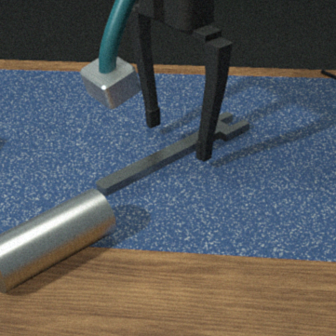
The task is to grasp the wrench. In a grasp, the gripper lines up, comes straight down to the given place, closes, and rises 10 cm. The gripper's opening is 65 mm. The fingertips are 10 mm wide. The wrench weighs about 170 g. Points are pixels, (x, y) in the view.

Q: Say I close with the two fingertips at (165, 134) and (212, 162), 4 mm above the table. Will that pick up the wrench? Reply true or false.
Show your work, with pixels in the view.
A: Way in: clear.
The fingers overlap it by 5 mm from their tips.
Width at the pads: 13 mm
Once gripped, the pads press on it head-on.
Weight: about 170 g
Center of mass: (180, 149), 7 mm horizontally from the middle of where it's gripped
The pads can hold that.
Answer: true
